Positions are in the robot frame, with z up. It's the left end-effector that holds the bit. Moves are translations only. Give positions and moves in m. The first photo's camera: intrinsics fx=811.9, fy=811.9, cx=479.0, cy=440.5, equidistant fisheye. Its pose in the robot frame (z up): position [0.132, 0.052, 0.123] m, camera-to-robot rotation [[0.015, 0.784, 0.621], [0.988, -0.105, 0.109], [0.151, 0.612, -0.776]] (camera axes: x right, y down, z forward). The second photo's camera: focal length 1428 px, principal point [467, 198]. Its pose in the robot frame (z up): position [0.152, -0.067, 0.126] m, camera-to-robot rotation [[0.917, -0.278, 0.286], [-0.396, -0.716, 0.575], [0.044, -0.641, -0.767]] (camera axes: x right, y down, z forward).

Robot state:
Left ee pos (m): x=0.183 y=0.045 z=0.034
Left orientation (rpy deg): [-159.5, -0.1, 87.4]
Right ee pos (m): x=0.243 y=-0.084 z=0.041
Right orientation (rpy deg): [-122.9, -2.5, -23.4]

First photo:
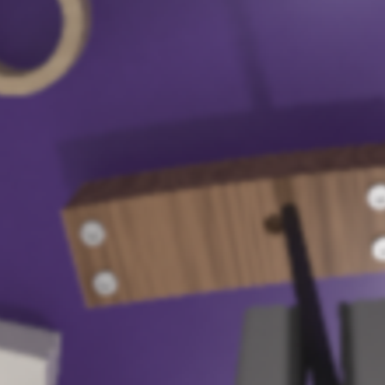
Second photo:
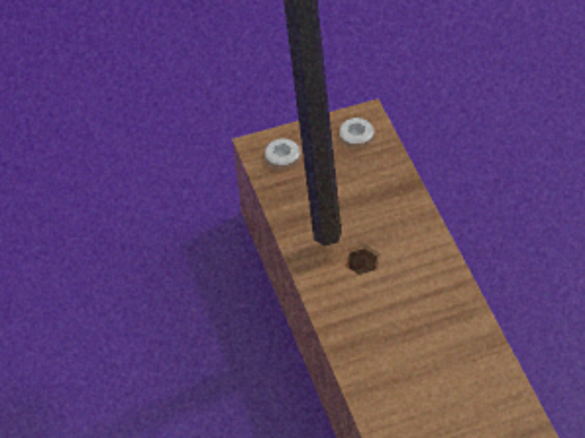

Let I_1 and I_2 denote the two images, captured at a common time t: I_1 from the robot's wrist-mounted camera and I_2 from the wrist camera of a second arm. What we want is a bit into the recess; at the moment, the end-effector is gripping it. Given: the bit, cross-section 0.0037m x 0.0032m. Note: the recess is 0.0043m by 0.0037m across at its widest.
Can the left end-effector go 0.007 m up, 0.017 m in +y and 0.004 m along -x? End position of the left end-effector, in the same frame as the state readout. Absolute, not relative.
x=0.179 y=0.062 z=0.041

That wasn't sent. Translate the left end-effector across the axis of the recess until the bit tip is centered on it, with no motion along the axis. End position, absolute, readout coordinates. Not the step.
x=0.186 y=0.042 z=0.034
